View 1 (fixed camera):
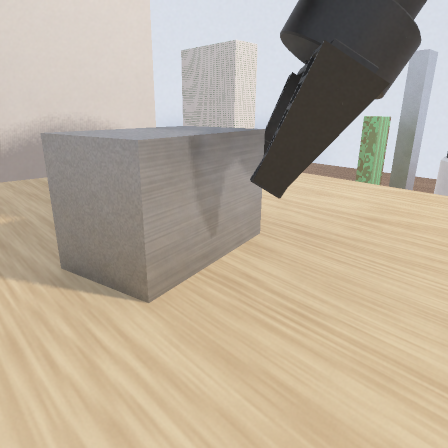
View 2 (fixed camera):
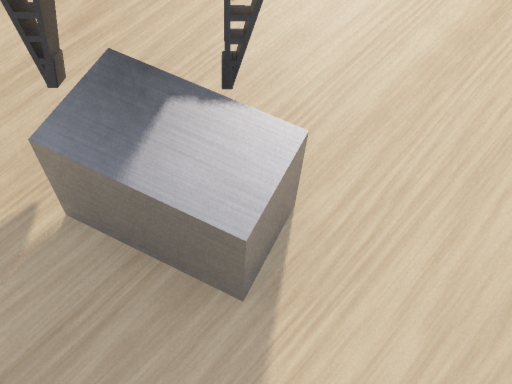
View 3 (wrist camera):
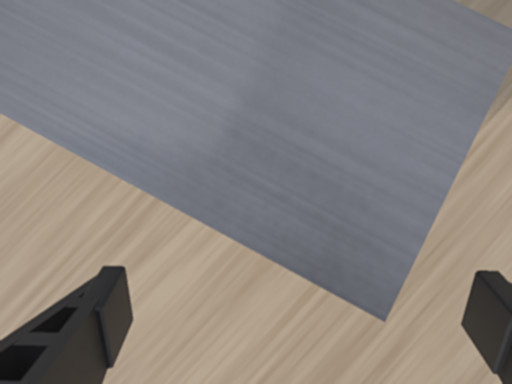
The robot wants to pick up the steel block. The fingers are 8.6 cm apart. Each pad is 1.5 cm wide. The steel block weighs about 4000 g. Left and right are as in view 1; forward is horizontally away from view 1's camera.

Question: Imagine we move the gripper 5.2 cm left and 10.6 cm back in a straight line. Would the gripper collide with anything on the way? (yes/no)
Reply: yes
